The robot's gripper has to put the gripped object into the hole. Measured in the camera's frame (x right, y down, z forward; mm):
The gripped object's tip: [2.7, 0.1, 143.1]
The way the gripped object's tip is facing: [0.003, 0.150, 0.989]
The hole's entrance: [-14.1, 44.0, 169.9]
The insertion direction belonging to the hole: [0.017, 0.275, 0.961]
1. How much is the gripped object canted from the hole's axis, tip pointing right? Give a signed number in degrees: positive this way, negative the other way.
-0.8
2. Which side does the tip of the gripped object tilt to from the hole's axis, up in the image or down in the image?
up
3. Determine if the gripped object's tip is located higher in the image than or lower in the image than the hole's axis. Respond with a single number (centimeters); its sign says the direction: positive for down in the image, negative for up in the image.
-3.49
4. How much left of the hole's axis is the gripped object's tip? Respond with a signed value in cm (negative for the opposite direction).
-1.75
